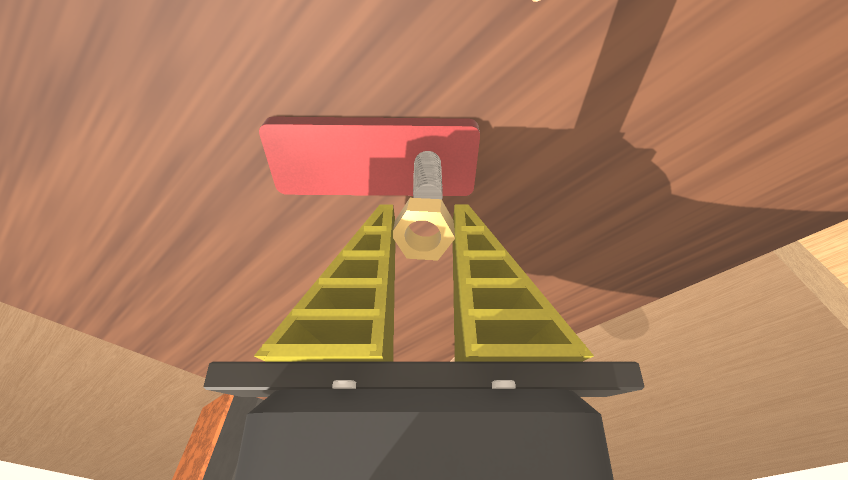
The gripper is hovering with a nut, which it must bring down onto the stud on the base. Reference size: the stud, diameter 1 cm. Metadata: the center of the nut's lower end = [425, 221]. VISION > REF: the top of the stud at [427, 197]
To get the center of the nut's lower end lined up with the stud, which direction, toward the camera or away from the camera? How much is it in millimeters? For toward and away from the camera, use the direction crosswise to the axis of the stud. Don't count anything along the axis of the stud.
0.0 mm

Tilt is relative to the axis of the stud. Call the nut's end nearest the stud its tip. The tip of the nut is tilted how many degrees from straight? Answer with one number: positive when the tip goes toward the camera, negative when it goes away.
-10.8°

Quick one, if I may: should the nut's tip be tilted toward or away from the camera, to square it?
Toward

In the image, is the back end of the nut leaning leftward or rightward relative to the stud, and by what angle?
Leftward, 4.5°

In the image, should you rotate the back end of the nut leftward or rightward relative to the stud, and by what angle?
Rightward, 4.5°

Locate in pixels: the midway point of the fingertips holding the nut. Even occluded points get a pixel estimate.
[423, 214]

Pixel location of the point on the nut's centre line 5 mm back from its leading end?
[423, 230]

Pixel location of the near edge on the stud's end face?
[427, 184]

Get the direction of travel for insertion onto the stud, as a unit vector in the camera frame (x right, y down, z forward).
[0.00, -0.68, 0.74]

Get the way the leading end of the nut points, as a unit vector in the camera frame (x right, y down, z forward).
[0.08, -0.53, 0.85]

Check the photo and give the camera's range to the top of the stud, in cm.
12.6 cm

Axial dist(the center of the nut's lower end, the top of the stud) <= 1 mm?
no

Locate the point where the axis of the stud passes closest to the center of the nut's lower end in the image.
[428, 221]

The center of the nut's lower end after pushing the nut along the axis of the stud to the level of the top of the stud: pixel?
[425, 197]

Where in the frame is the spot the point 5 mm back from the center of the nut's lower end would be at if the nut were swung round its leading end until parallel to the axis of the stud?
[425, 232]
